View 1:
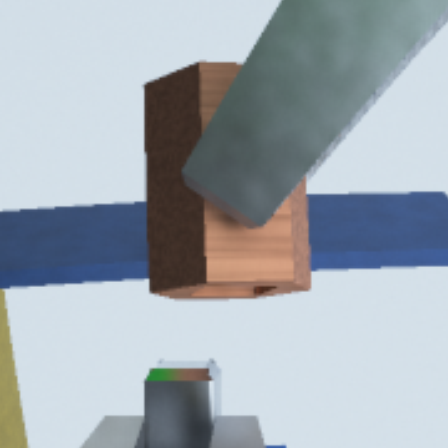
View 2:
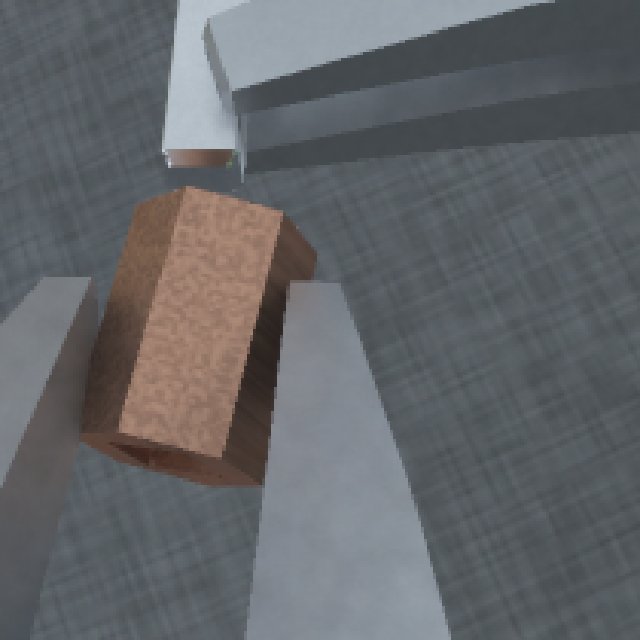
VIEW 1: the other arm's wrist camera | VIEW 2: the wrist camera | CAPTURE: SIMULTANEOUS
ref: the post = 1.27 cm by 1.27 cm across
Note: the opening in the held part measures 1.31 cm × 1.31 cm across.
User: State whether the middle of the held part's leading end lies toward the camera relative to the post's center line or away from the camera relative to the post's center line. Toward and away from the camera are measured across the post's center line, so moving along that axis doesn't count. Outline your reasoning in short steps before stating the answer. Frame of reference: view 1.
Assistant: View 1: leading end at (232, 291), post at (183, 364)
View 2: leading end at (227, 228), post at (201, 179)
Let g be the gap along the axis, d the offset away from view 1's camera, and s the offset to the right in view 1
s ≈ 8.8 mm
In view 1 it looks 12.2 mm out along the axis: 0.99 g + 0.16 d = 12.2
In view 2 it looks 4.6 mm across the axis (right is positive): -0.97 d - 0.25 s = 4.6
Solving: g = 13.5 mm, d = -7.0 mm
So: Toward
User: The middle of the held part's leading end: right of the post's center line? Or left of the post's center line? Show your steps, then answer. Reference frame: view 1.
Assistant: Leading end at (232, 291), post at (183, 364)
Gap along the axis ≈ 13.5 mm
Pushed straight on, it lands at (233, 369)
Its miss has a component of 49.9 px right
Scale that way ≈ 5.64 px/mm
Offset = 49.9 / 5.64 = 8.8 mm
So: Right
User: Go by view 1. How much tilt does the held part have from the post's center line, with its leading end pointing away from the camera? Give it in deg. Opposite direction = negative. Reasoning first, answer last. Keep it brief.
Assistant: If it were straight, the held part would be seen about 85° from end-on
It's seen about 96° from end-on
Its back end leans 96 - 85 = 11° away from the camera, so its leading end points toward the camera
So: -11
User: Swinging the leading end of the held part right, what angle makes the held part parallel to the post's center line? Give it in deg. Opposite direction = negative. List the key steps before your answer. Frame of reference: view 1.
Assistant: Leading end at (232, 291)
30 mm back along its center line: (225, 123)
If it were straight, that would be at (231, 117)
The difference has a component of 5.0 px left
At about 5.79 px/mm, that's 5.0 / 5.79 = 0.9 mm
Its back end leans asin(0.9 / 30) = 2° that way, so its leading end points right
So: -2
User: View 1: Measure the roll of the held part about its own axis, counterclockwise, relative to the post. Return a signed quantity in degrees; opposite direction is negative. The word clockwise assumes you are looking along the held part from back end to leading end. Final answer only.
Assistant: +19
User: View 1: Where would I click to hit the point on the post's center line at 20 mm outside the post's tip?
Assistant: (181, 253)
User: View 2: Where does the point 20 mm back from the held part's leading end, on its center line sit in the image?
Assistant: (194, 350)
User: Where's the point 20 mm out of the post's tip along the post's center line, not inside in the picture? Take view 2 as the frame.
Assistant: (192, 290)
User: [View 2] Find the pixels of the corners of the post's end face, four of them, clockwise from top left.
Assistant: (166, 163), (230, 164), (235, 194), (174, 193)
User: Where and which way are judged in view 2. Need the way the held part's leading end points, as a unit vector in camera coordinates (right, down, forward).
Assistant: [0.21, -0.92, 0.34]
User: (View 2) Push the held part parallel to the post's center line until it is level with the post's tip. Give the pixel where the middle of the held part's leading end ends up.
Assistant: (233, 150)
